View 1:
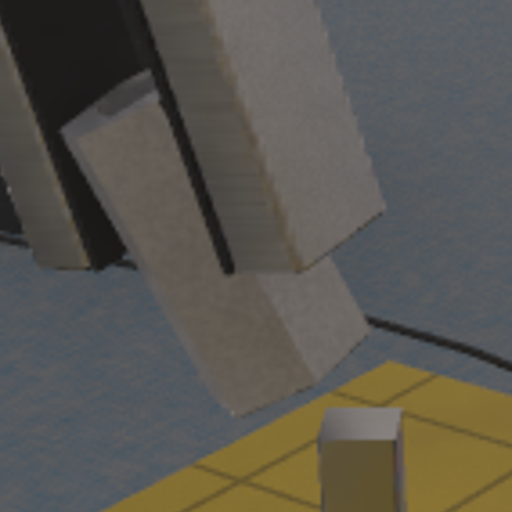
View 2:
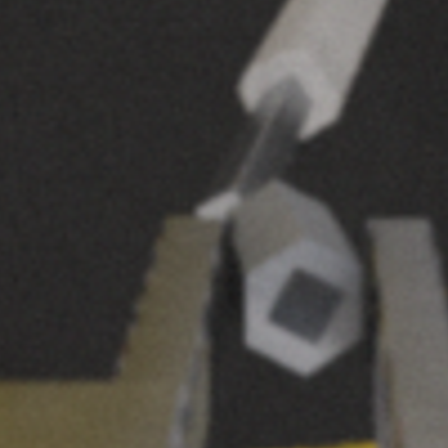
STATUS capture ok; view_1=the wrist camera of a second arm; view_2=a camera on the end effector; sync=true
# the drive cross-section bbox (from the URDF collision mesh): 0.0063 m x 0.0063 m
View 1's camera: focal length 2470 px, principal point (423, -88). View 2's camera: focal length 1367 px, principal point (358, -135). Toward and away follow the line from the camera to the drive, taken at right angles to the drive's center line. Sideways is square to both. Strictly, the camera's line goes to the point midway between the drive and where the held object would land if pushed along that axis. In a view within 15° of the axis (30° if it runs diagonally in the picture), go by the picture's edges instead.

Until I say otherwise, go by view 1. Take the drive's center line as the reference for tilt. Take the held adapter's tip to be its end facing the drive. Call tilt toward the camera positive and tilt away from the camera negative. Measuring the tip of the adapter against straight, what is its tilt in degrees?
+3°

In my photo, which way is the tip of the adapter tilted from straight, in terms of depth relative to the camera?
Toward the camera

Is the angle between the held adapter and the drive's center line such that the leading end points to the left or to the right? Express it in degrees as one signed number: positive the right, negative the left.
+25

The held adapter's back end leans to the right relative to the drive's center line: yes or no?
No

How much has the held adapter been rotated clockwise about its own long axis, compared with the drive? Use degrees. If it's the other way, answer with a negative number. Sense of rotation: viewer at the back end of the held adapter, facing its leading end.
-26

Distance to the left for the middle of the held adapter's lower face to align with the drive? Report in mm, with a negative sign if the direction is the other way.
-5.2

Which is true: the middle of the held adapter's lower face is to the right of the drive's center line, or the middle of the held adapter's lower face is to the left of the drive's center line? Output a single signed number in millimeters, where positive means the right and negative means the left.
-5.2

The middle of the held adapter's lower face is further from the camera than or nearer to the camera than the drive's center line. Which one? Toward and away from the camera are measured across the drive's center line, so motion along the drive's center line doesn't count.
Further

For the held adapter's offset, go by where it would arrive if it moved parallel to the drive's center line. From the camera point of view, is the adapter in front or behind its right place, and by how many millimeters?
Behind, 4.9 mm

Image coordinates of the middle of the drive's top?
(360, 423)

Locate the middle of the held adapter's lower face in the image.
(293, 367)

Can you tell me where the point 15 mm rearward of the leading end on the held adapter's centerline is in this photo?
(206, 214)

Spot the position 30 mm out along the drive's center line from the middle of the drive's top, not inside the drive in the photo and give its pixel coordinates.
(340, 69)

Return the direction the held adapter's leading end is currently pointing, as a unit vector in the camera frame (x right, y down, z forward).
[0.46, 0.87, 0.18]

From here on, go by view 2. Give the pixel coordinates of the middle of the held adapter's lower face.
(274, 237)

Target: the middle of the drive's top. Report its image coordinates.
(227, 219)

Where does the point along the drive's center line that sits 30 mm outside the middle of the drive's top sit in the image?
(157, 355)

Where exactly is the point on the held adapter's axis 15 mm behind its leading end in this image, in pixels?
(291, 273)

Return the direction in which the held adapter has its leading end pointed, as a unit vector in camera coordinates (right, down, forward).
[-0.19, -0.01, 0.98]

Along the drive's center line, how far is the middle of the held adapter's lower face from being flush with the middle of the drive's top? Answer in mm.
3.2 mm

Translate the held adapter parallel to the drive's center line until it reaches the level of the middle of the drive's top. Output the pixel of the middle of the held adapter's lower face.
(280, 225)

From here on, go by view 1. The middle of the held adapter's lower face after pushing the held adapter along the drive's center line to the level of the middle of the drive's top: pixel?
(295, 403)
